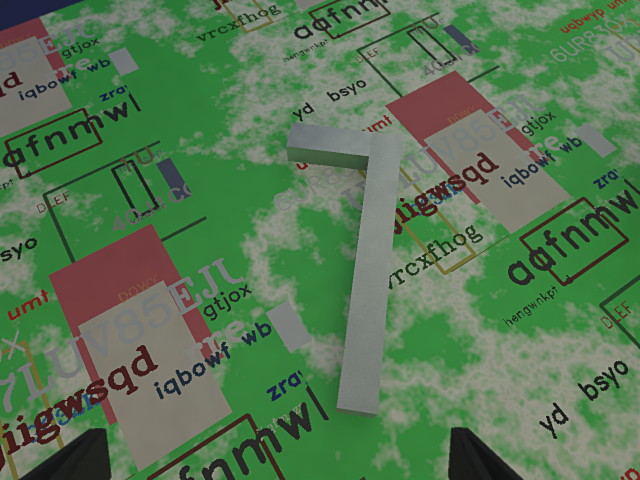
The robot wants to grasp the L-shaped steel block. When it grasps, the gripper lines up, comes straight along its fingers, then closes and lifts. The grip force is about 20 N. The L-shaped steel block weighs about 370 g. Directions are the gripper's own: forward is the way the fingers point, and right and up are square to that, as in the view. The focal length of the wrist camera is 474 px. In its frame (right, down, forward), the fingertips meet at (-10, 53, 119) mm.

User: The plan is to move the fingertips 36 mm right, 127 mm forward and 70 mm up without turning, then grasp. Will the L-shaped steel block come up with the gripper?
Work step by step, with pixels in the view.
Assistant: Open fingertips: (284, 149) and (462, 149)
Their height above the table: 45 mm
Way in: clear.
Between the pads: nothing. They close 35 mm short of it.
Answer: No

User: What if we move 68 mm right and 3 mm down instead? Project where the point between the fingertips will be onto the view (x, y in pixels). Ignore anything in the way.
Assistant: (548, 462)

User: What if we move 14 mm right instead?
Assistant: (334, 452)
